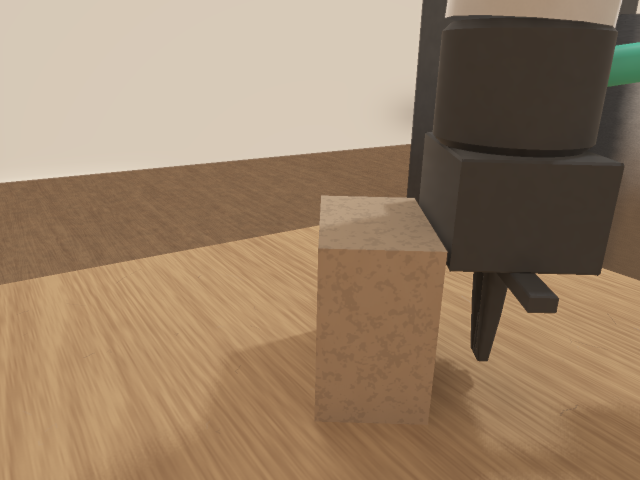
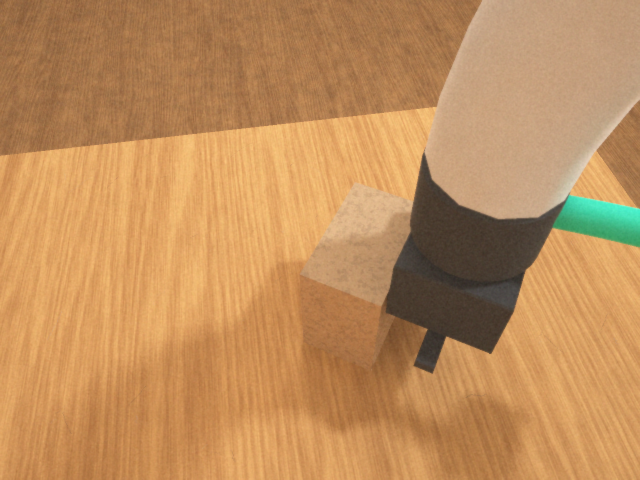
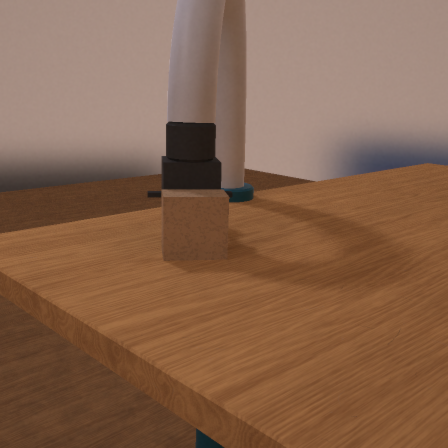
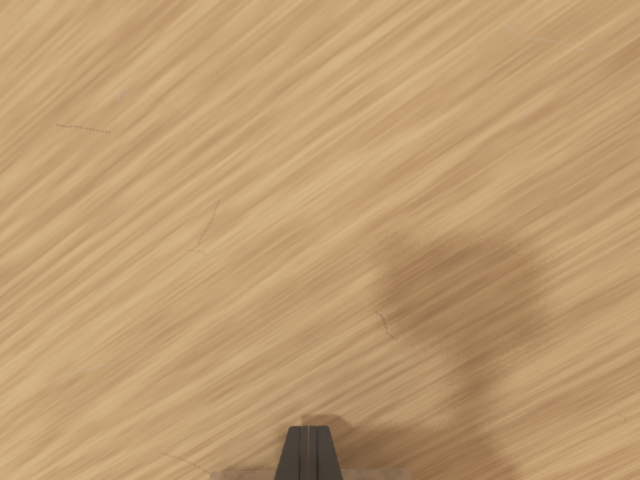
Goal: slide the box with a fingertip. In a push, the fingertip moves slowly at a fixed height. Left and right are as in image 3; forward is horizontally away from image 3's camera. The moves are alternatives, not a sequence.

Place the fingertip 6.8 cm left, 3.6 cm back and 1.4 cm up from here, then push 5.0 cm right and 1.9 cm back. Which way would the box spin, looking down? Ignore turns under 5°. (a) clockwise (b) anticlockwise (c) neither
b

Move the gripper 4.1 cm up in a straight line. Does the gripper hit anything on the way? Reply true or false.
false

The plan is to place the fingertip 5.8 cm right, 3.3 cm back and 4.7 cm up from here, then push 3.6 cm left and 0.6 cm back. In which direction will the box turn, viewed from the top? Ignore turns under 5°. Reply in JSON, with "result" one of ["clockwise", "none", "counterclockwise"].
{"result": "counterclockwise"}

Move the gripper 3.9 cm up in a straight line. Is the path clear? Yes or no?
Yes

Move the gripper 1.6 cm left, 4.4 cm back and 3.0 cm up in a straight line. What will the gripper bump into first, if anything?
The box
